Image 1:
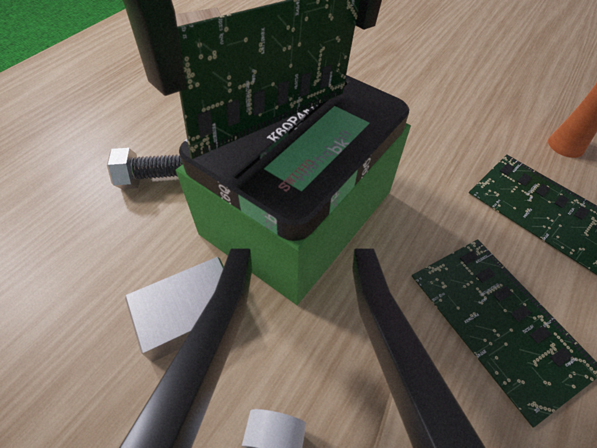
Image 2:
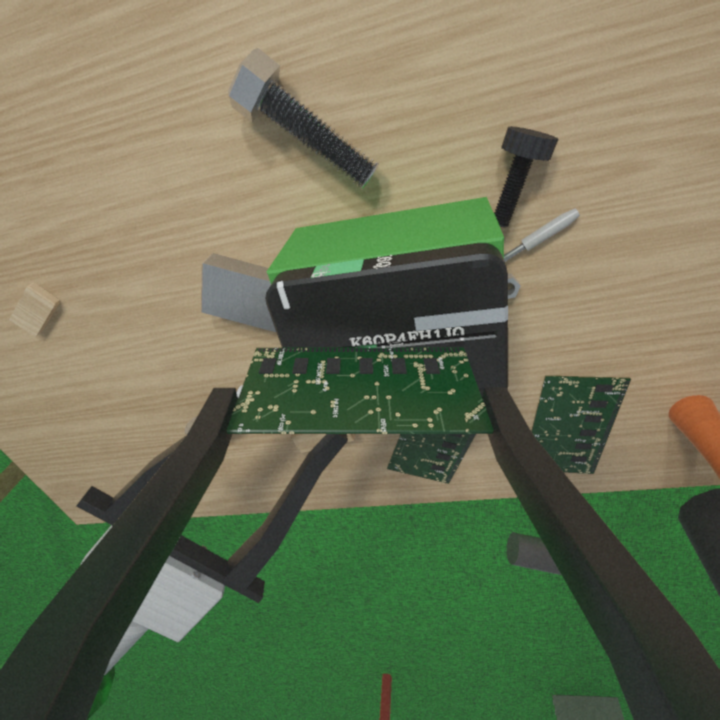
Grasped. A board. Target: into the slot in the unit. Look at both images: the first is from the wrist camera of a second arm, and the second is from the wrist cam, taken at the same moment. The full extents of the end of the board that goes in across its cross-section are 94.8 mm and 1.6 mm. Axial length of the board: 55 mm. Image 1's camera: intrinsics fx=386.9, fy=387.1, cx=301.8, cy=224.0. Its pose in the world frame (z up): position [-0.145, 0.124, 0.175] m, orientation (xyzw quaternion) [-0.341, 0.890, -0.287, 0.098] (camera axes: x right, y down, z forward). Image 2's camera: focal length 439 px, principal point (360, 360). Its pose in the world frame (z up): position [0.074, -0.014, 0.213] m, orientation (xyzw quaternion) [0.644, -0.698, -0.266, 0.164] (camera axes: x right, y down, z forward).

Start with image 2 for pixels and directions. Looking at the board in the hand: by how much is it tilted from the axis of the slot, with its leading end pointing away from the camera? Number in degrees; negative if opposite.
2
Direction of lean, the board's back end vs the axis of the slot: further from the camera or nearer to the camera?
nearer
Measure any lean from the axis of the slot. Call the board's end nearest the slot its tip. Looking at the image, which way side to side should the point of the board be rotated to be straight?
Right
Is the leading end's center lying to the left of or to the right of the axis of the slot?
left
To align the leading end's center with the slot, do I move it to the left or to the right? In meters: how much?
0.0137 m right
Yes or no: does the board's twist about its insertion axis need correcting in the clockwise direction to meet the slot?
No
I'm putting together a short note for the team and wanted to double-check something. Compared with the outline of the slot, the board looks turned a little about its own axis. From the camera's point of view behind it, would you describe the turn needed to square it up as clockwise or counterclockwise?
Counterclockwise
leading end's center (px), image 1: (275, 122)
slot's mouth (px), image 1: (298, 123)
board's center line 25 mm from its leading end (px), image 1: (277, 74)
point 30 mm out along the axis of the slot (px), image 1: (298, 71)
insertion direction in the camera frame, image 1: [-0.02, 0.58, 0.82]
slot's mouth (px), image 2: (390, 344)
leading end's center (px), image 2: (360, 348)
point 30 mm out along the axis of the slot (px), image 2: (386, 384)
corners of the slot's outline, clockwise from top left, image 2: (298, 352), (490, 332), (490, 336), (299, 355)
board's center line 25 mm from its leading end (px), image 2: (360, 381)
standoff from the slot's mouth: 0.0072 m
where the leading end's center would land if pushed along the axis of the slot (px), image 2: (361, 340)
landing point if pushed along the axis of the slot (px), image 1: (276, 133)
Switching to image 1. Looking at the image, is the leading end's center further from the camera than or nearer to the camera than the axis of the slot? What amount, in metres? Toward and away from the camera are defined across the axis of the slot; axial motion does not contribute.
0.0075 m nearer
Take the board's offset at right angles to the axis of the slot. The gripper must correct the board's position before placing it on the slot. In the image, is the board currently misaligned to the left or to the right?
To the left
